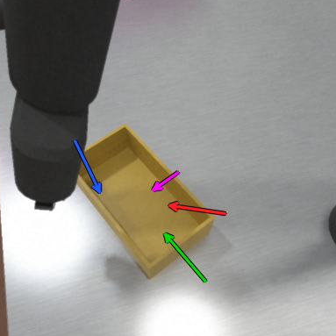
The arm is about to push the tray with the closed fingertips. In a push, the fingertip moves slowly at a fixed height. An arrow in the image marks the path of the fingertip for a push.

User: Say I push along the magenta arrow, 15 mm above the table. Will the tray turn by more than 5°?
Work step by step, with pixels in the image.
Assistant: The push goes from [177, 172] to [153, 189].
In the image, it goes mostly left.
The center of mass is at [138, 199].
The push's line passes through the center of mass.
Pushing left, through the center of mass, slides it with almost no turn.
Answer: No
